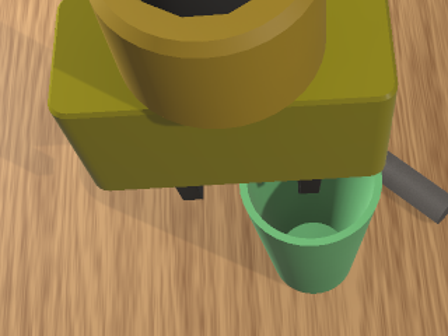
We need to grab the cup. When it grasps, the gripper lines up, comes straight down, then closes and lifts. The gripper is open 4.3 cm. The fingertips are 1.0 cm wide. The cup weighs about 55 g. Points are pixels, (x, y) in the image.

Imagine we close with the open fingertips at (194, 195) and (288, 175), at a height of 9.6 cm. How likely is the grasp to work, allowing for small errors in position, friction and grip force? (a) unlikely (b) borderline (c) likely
b
